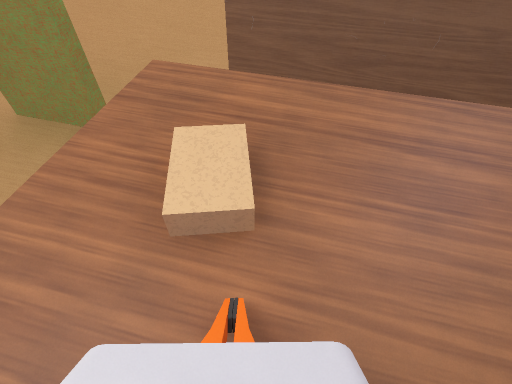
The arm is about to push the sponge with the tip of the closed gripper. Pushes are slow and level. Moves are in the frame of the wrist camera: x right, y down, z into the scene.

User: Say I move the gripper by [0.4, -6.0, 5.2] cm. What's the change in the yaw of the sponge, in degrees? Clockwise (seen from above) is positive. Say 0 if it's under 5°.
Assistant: -15
